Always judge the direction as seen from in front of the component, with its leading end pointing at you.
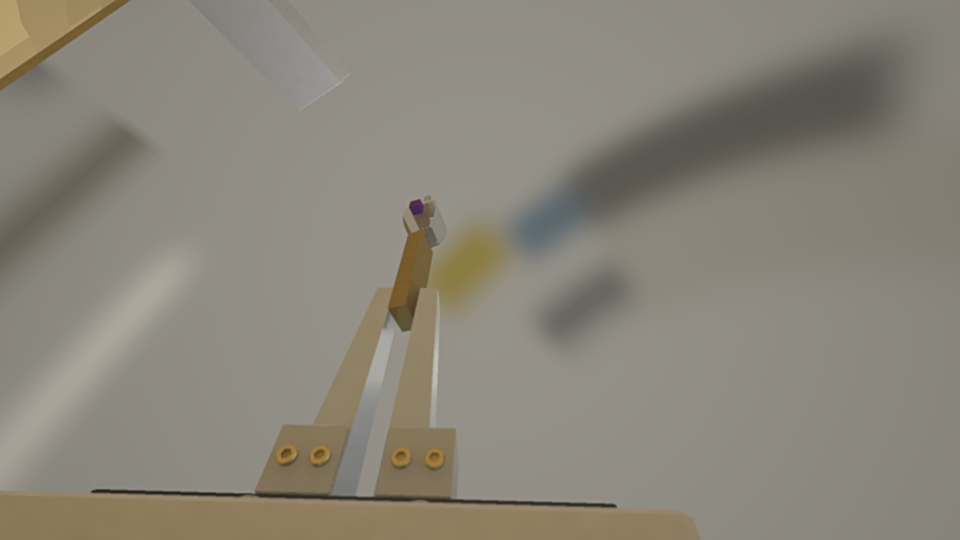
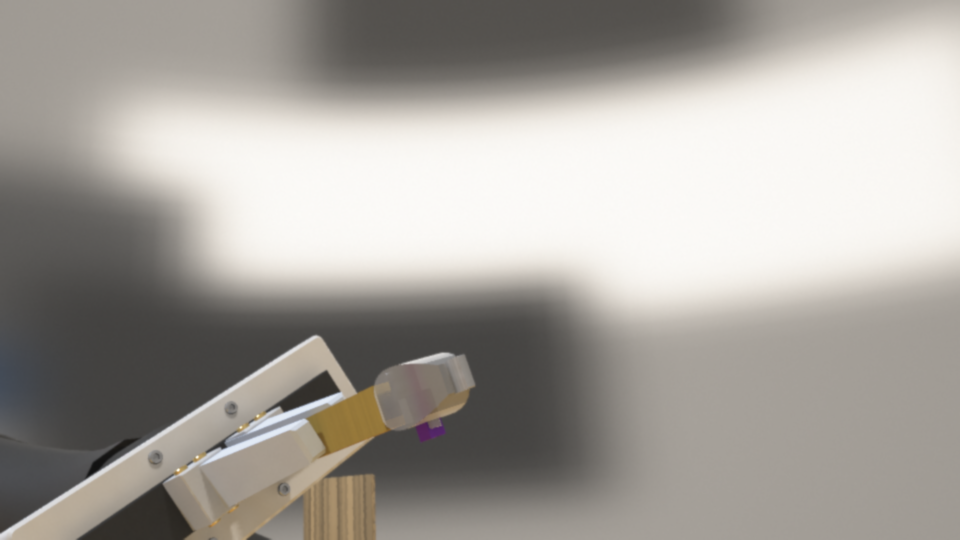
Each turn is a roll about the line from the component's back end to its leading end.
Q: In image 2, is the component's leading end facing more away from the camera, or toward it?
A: toward
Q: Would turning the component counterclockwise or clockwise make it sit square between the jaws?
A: counterclockwise
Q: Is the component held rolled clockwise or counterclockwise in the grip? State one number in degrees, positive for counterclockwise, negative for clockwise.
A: -17
